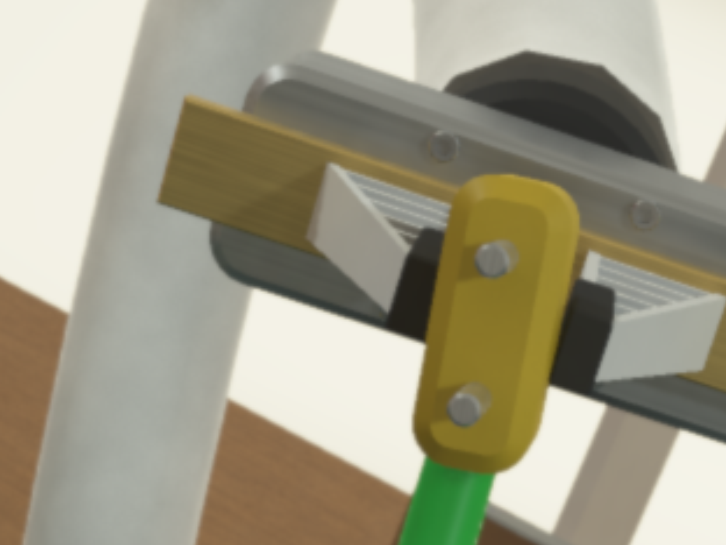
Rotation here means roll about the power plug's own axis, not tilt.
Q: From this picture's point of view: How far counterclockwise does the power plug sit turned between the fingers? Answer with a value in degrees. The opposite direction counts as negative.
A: 7
